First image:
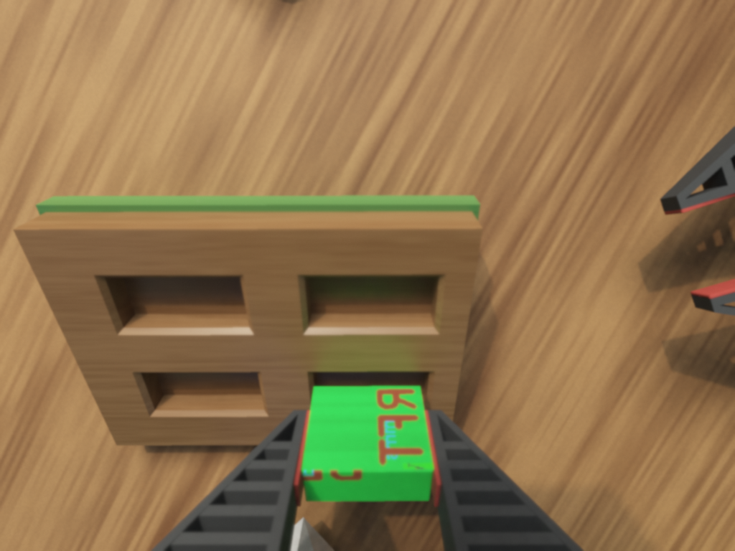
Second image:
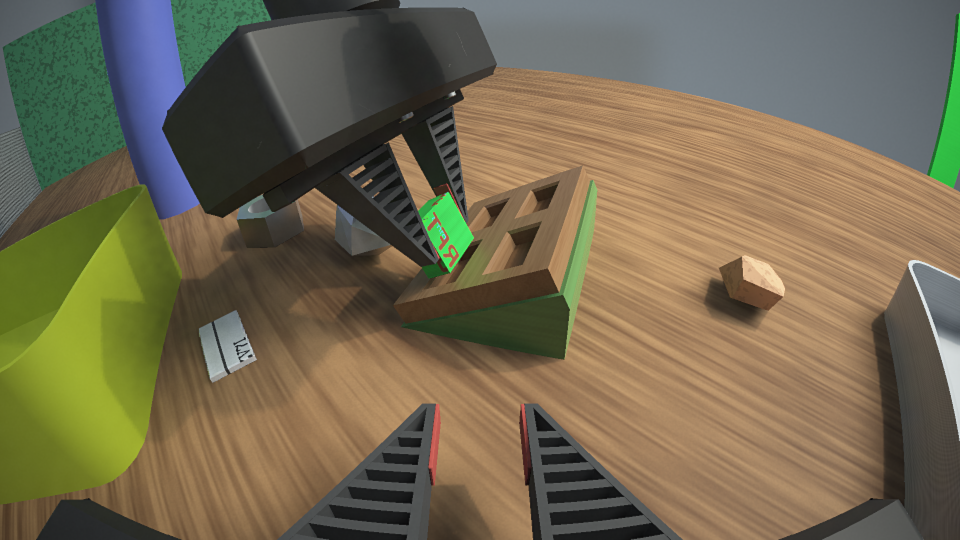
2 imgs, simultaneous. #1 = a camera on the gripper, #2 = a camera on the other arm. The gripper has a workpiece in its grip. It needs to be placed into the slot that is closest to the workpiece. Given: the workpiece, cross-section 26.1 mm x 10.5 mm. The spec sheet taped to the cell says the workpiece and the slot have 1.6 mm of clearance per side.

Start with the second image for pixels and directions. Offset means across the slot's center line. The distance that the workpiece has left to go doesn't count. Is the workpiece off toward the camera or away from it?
away
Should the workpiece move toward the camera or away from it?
toward
